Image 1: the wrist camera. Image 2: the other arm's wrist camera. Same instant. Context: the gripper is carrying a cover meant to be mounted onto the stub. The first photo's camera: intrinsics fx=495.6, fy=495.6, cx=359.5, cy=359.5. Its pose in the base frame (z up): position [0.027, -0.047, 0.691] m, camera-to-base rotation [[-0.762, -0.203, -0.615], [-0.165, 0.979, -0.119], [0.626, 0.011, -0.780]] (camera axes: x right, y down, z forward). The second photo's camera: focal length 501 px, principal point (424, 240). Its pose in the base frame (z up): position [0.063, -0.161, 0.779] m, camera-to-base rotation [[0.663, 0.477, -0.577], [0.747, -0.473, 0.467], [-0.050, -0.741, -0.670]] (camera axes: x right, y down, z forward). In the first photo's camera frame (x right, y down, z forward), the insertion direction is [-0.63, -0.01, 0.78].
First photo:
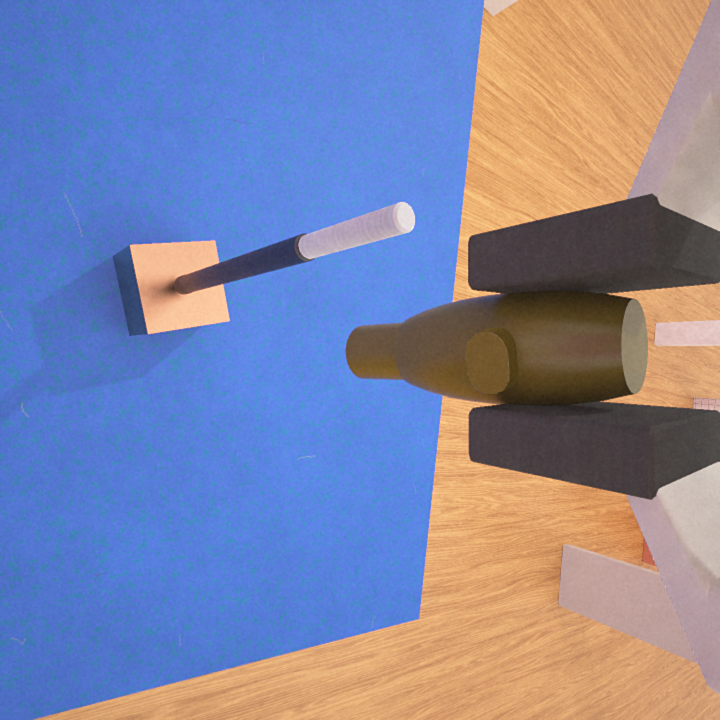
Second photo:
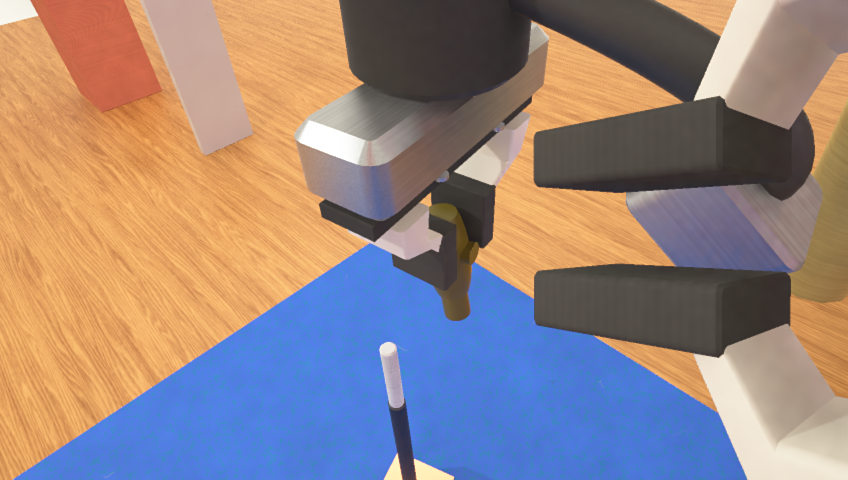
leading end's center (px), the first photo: (363, 352)
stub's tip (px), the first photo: (406, 216)
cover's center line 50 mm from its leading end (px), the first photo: (612, 346)
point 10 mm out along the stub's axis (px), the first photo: (438, 207)
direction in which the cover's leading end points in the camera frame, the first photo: [-0.73, 0.00, 0.68]
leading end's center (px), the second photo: (457, 311)
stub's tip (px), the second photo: (387, 348)
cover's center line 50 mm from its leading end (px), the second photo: (440, 220)
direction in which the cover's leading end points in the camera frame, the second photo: [0.17, 0.78, 0.61]
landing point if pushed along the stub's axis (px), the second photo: (457, 313)
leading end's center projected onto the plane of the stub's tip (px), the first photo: (360, 352)

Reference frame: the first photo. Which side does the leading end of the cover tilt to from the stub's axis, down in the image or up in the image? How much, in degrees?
up, 1 degree

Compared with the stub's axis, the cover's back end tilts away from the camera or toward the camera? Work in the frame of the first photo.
away

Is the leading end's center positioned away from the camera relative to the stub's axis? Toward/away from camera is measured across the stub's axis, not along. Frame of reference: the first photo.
no

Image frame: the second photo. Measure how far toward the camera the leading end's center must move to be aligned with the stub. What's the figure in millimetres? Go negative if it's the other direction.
15.5

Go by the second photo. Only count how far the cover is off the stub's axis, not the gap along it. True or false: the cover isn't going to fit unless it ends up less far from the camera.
True
